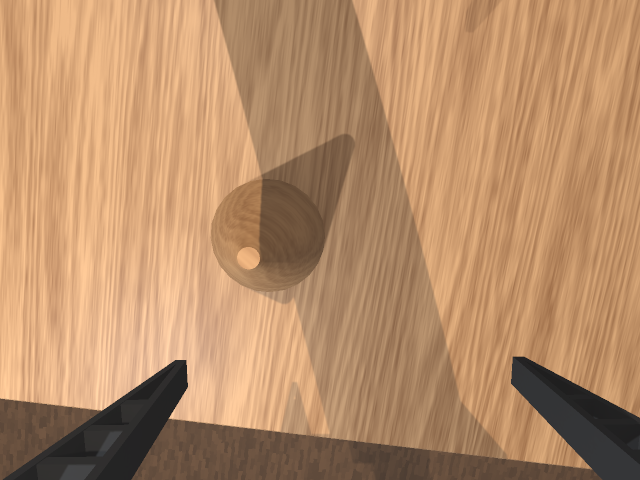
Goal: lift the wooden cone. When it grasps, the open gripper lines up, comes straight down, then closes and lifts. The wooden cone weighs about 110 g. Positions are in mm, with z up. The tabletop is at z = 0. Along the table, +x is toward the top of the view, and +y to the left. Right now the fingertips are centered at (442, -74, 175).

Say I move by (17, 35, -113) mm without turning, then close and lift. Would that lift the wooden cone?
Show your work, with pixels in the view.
Open fingertips: (187, 253) and (358, 252)
Their height above the table: 62 mm
Way in: clear.
The fingers overlap it by 23 mm from their tips.
Width at the pads: 31 mm
Once gripped, the pads press on it about 25° from head-on.
Weight: about 110 g
Center of mass: (263, 241), 1 mm horizontally from the middle of where it's gripped
The pads can hold that.
Answer: Yes.

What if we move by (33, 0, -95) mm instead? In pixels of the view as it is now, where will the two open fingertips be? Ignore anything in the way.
(241, 228) and (428, 227)

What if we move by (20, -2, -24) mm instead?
(212, 288) and (488, 286)

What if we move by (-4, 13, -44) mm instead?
(191, 333) and (429, 331)

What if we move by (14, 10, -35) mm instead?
(190, 295) and (445, 292)

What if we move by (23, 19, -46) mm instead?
(174, 267) and (415, 265)

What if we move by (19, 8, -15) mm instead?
(173, 299) and (469, 297)
